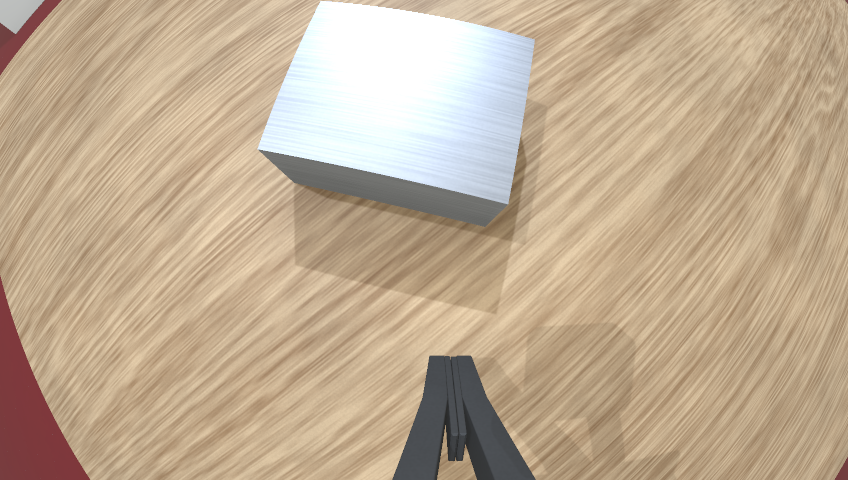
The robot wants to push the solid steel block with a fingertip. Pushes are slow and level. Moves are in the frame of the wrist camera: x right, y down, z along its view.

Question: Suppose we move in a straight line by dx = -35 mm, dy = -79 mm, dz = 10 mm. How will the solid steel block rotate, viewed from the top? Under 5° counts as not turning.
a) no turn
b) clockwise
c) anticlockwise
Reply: b

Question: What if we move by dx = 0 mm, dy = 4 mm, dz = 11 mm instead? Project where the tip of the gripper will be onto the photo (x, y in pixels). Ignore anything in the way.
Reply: (447, 368)

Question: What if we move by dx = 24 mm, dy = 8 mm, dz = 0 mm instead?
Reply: (525, 388)
